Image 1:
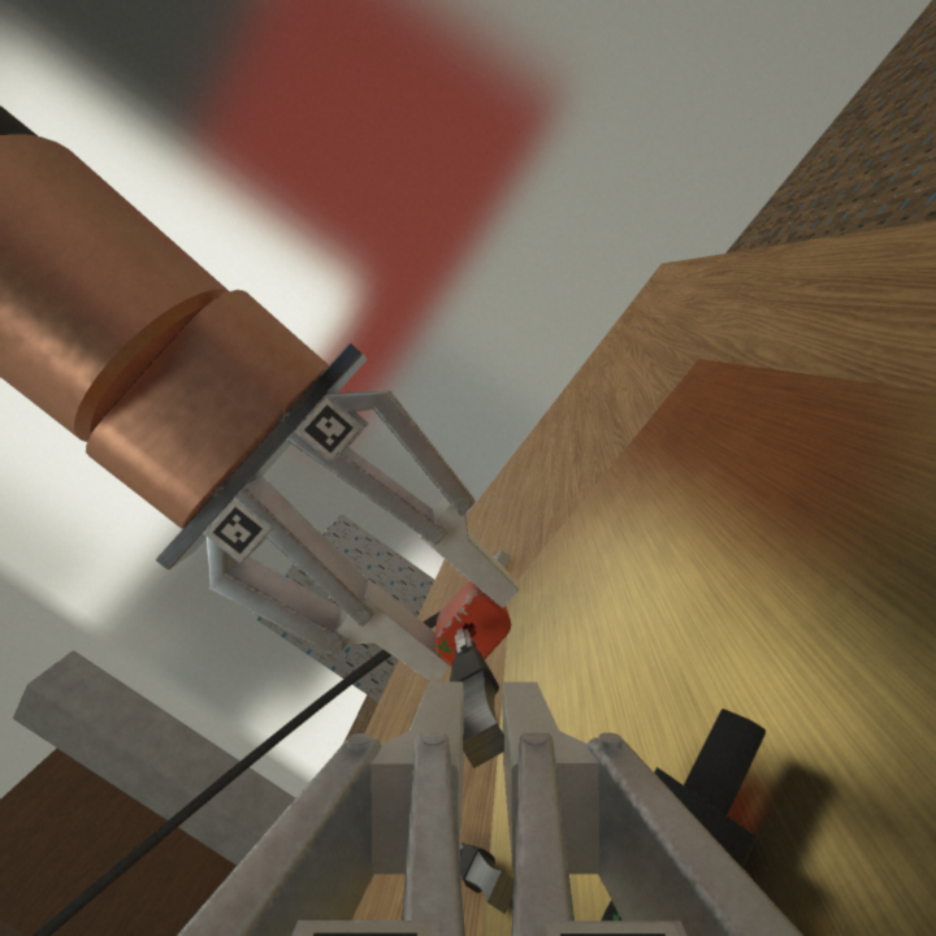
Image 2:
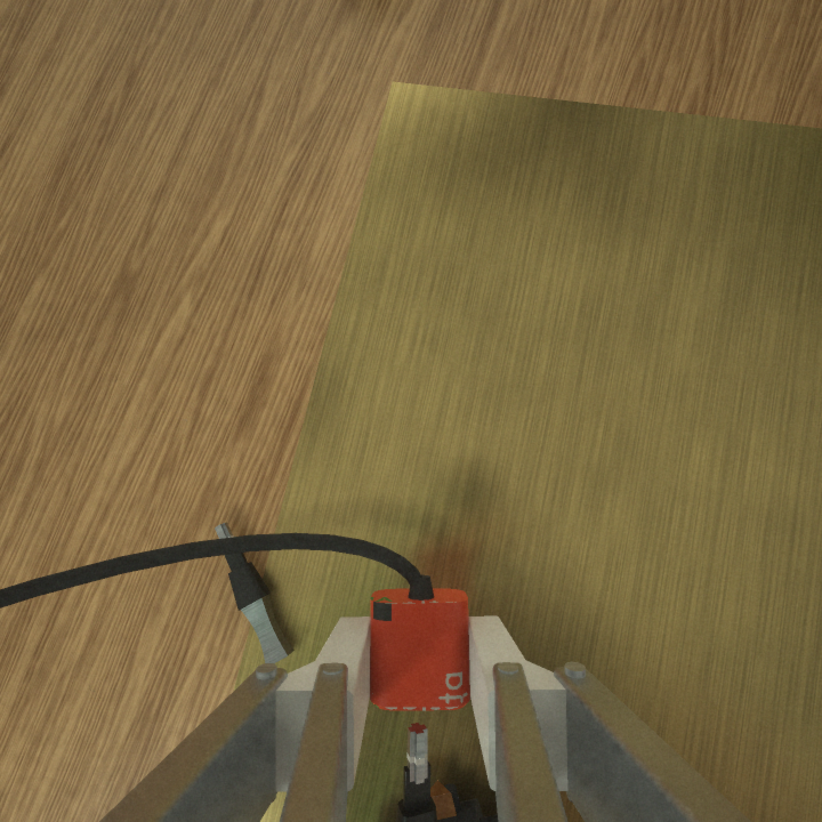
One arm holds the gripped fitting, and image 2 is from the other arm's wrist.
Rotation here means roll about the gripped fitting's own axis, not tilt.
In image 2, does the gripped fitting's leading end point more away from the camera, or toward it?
toward
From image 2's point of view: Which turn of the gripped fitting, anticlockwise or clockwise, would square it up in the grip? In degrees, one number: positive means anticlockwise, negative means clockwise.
27.2
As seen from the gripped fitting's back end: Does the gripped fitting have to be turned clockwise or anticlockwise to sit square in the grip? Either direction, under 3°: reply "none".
clockwise
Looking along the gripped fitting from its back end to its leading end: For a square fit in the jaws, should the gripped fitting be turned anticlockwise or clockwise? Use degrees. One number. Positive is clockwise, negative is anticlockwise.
27.2
